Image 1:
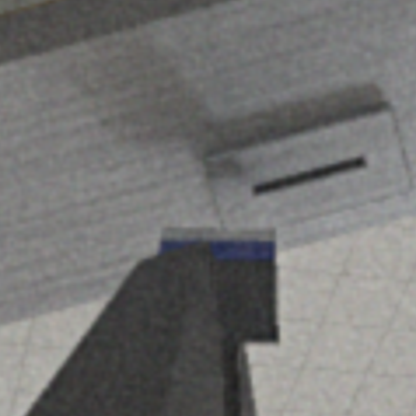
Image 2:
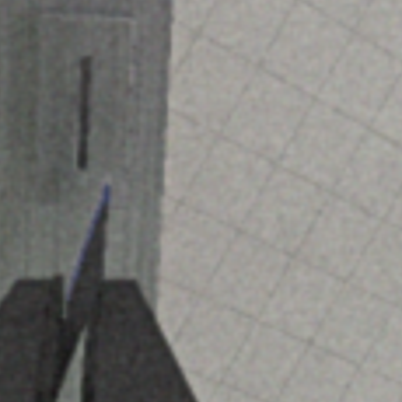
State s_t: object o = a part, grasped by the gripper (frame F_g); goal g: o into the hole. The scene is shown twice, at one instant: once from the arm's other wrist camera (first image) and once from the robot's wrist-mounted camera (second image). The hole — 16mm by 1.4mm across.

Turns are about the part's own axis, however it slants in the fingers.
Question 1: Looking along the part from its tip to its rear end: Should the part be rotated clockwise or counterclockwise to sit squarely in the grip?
Clockwise
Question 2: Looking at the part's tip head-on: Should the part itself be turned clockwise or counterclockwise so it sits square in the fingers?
Clockwise
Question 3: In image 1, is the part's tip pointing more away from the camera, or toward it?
Away
